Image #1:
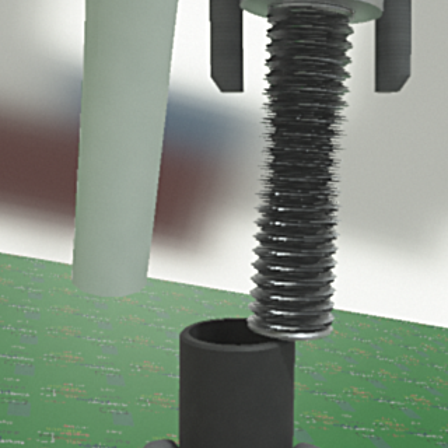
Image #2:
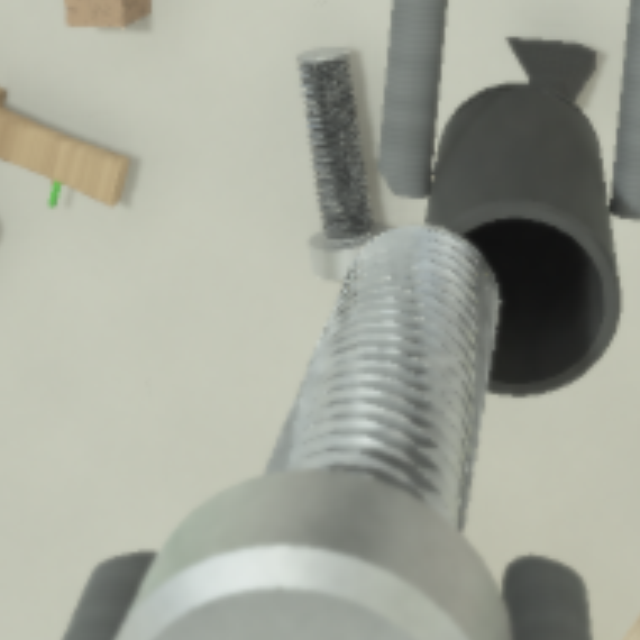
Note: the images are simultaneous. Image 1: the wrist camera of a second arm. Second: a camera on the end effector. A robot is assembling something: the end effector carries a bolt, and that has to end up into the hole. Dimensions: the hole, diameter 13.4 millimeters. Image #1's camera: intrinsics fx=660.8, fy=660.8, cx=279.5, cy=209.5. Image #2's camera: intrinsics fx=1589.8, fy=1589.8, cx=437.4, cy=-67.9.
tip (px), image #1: [290, 329]
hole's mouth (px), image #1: [237, 331]
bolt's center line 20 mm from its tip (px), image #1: [299, 183]
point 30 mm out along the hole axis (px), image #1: [240, 109]
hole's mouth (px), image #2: [516, 301]
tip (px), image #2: [421, 295]
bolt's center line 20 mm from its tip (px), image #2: [386, 422]
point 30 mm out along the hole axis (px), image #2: [512, 515]
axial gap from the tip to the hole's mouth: 0 mm
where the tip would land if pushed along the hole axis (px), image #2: [422, 292]
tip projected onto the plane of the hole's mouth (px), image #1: [289, 332]
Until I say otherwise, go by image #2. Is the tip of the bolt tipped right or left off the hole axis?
right
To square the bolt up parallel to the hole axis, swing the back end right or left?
right
